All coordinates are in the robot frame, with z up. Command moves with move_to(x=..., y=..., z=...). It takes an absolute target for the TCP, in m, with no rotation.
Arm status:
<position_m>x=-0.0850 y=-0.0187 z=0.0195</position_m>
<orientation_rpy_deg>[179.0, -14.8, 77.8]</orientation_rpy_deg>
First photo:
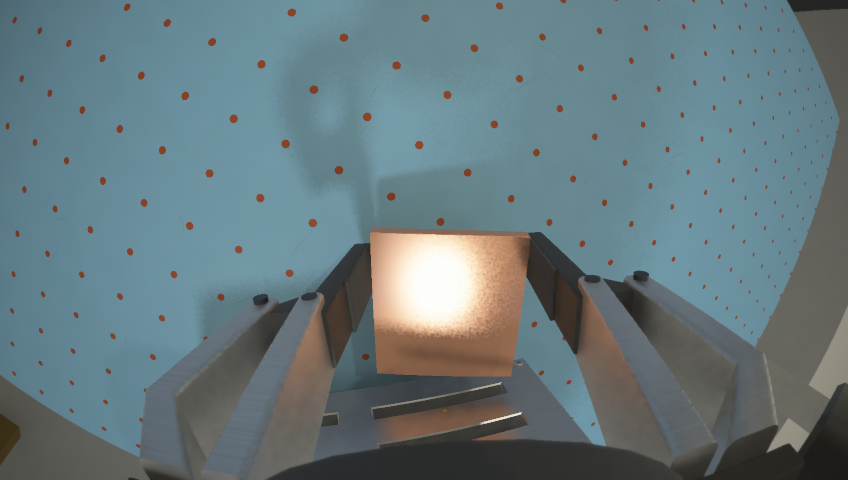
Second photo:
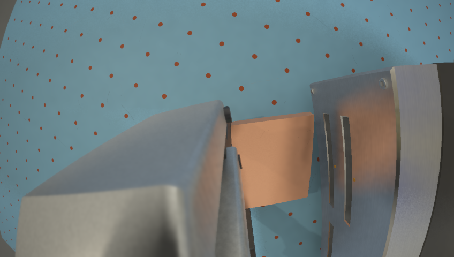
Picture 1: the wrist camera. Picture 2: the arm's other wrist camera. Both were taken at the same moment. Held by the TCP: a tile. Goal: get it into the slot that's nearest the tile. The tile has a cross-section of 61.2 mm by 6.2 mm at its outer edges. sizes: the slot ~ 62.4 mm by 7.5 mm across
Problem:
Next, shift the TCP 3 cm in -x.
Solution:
move_to(x=-0.1150, y=-0.0187, z=0.0195)

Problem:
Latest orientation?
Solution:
[179.0, -14.8, 77.8]
